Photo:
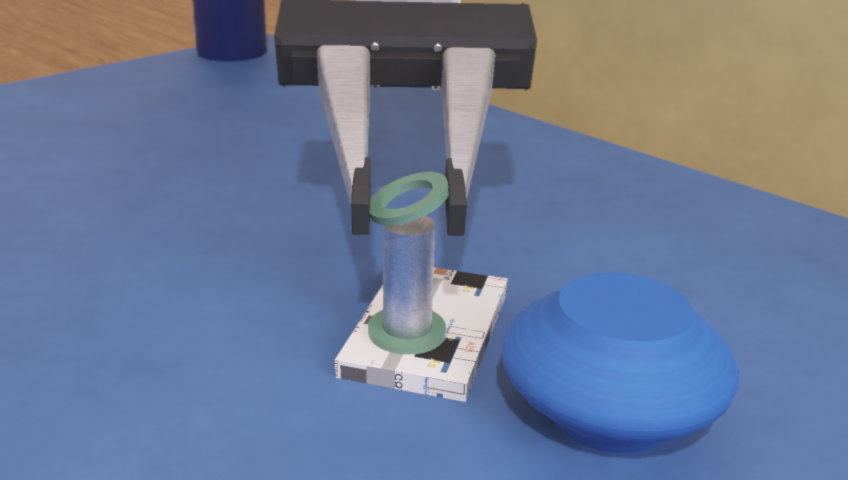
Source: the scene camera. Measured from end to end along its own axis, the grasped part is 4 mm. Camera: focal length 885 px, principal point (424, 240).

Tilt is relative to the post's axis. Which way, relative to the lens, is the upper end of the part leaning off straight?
Toward the lens

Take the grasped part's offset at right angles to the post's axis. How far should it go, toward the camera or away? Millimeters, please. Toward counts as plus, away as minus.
-3 mm

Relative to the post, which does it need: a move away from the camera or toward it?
away

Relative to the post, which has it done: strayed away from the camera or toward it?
toward

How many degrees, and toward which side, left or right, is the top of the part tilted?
21 degrees, left
